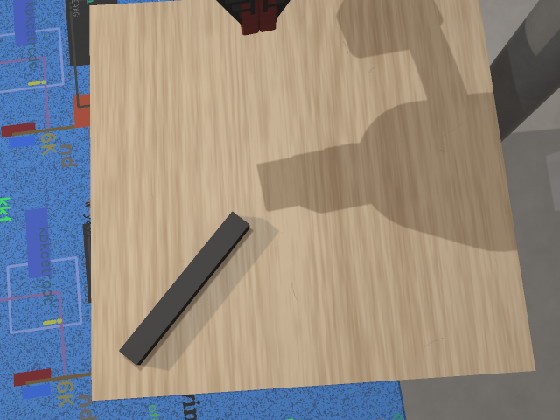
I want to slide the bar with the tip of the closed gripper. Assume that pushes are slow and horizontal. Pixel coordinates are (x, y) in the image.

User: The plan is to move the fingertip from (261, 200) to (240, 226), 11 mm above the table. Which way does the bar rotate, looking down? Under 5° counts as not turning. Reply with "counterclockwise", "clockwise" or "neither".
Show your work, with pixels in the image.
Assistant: In the image, it goes mostly down.
The center of mass is at (186, 287).
The push's line passes through the center of mass.
Pushing down, through the center of mass, slides it with almost no turn.
Answer: neither
